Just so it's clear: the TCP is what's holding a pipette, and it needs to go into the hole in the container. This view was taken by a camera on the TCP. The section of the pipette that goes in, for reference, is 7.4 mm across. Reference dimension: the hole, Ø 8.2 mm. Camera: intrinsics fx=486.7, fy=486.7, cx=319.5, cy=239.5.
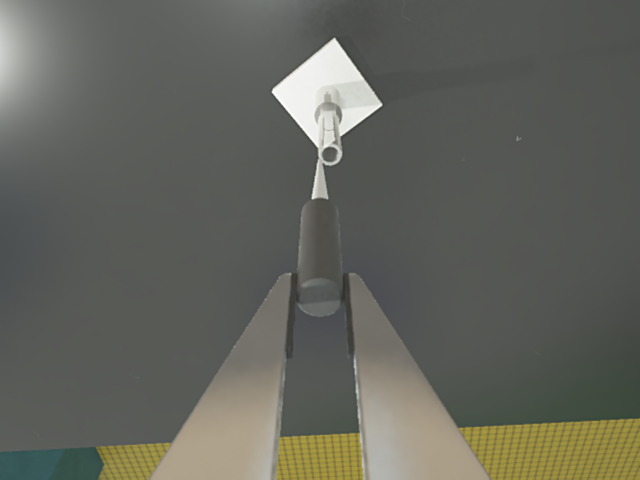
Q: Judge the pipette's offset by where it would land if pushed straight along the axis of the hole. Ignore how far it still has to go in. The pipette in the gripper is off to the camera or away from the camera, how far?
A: To the camera, 3.0 mm.
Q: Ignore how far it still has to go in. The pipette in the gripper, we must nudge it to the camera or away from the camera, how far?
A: Away from the camera, 3.0 mm.
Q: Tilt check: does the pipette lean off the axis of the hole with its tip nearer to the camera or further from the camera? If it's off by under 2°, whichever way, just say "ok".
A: ok
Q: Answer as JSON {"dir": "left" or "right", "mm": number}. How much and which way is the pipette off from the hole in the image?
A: {"dir": "left", "mm": 4.8}
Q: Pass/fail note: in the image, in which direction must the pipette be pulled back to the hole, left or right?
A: Right
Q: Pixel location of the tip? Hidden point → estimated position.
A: (320,160)
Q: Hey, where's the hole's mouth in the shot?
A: (330,154)
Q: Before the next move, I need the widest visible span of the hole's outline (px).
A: 17 px
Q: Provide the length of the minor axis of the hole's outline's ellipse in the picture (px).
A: 16 px
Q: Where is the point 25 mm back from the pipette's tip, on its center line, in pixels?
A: (320,183)
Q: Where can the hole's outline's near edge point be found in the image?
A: (330,146)
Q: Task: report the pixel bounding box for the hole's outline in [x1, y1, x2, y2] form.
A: [321, 146, 338, 162]
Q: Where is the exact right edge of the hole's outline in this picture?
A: (338,154)
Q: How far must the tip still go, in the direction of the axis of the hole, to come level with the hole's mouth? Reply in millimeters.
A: 14.0 mm
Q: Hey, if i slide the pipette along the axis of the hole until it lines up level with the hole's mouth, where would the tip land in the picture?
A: (320,148)
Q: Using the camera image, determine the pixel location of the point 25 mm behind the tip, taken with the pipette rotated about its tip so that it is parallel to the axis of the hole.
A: (320,183)
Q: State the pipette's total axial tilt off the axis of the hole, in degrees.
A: 0°
